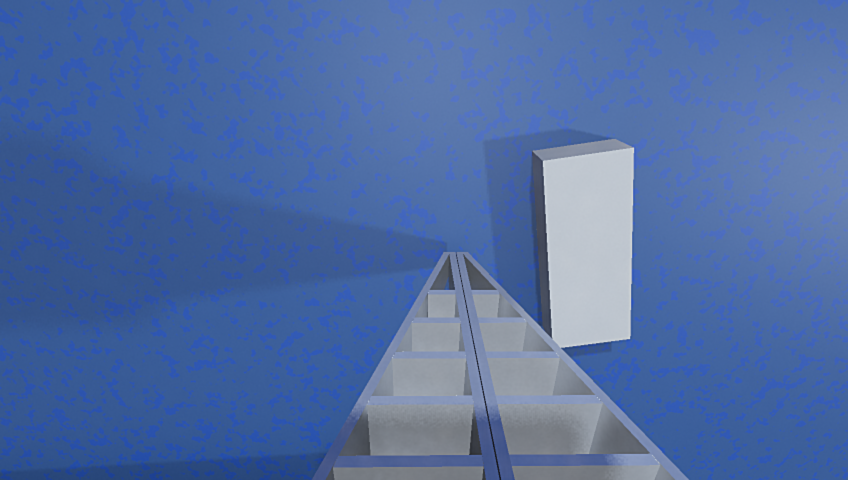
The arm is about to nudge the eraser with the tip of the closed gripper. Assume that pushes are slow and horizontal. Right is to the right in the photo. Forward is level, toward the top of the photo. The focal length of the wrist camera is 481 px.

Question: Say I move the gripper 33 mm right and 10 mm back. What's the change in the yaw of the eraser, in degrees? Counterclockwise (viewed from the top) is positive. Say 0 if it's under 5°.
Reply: 29
